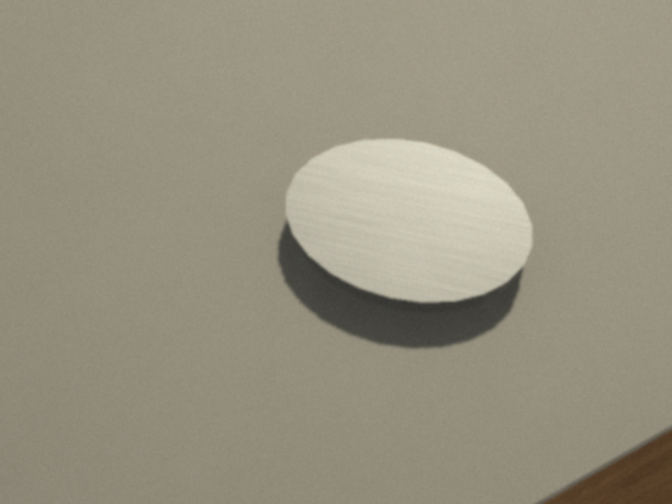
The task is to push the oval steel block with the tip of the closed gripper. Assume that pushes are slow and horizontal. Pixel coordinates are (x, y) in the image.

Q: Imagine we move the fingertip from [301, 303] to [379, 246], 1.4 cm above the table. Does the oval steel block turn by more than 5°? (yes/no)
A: no
